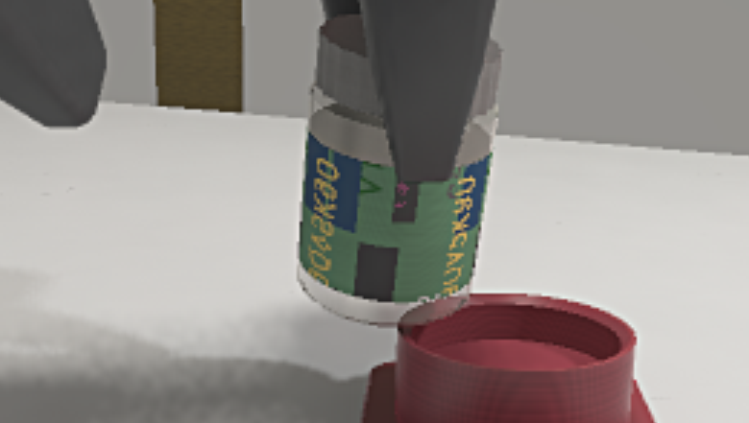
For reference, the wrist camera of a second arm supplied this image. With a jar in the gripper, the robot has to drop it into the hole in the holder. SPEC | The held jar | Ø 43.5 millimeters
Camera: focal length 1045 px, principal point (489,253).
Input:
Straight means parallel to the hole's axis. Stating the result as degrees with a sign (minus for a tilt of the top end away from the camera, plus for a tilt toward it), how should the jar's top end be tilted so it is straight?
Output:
-12.0°

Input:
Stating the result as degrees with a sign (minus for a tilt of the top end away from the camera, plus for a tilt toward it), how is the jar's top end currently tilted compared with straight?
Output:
+12.0°

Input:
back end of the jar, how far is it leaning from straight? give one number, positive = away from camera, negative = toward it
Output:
-12.0°

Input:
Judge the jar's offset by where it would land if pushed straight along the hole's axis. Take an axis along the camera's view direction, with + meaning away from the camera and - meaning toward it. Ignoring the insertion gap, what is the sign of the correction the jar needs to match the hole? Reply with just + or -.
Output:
-

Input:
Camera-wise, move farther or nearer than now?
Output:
Nearer

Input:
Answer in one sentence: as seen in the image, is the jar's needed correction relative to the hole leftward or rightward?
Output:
Its needed correction is rightward.

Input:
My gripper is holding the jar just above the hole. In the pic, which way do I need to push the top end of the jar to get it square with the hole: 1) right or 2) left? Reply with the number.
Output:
2

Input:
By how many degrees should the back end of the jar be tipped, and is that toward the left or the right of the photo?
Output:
5.4°, toward the left.
